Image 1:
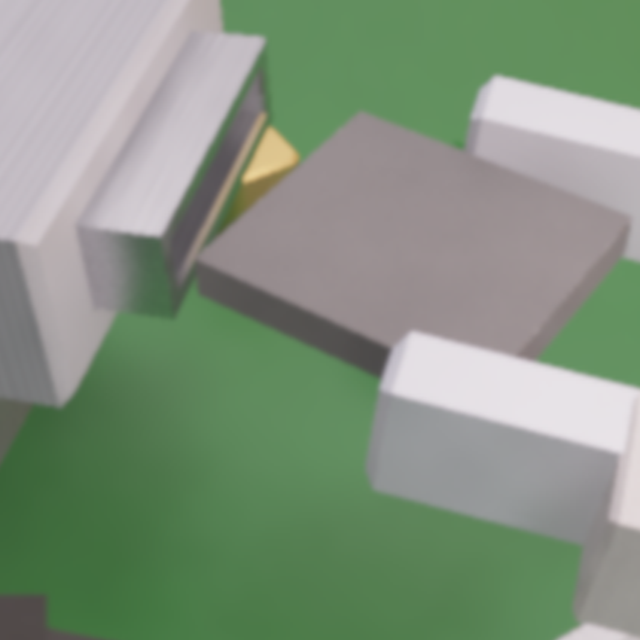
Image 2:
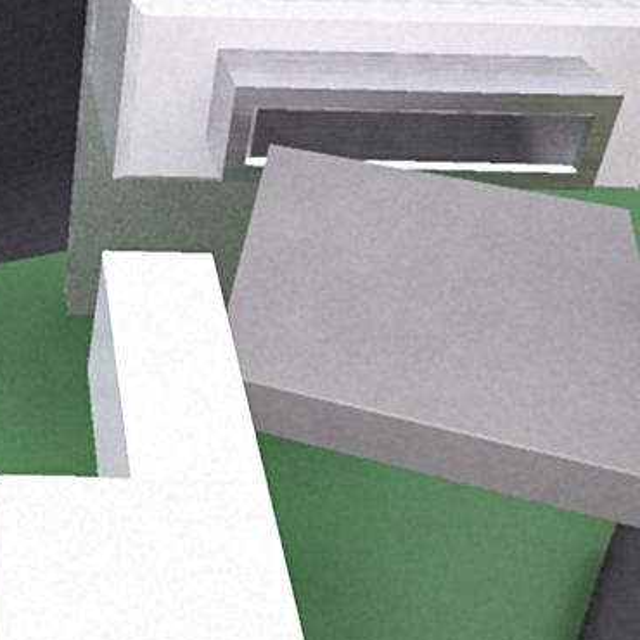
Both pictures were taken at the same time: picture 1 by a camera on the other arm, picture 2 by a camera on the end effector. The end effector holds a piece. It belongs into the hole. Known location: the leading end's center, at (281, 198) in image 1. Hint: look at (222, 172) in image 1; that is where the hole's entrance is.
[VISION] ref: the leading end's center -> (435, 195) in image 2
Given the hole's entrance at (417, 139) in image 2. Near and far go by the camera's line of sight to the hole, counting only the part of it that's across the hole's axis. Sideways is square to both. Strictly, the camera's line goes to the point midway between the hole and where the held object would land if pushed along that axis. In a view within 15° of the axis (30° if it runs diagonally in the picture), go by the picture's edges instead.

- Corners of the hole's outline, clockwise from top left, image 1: (261, 70), (265, 113), (179, 284), (172, 241)
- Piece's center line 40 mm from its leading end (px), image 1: (533, 305)

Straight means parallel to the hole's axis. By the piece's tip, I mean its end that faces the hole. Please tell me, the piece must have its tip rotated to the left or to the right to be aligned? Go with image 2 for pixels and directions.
To the left.

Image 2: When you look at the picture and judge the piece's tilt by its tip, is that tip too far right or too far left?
The tip is too far right.
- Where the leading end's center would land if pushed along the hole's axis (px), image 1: (224, 191)
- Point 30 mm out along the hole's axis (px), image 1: (433, 197)

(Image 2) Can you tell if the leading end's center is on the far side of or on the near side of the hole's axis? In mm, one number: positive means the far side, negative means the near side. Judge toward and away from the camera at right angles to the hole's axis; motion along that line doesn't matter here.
2.4

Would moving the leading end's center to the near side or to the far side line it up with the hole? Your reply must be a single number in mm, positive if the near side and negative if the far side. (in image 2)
2.4
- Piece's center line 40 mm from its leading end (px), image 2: (431, 419)
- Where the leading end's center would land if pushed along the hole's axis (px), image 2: (412, 162)
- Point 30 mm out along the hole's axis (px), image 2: (517, 277)
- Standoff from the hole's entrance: 8.4 mm

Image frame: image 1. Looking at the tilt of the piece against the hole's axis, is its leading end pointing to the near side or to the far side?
Far side

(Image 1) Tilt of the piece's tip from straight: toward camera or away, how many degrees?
Away, 14°
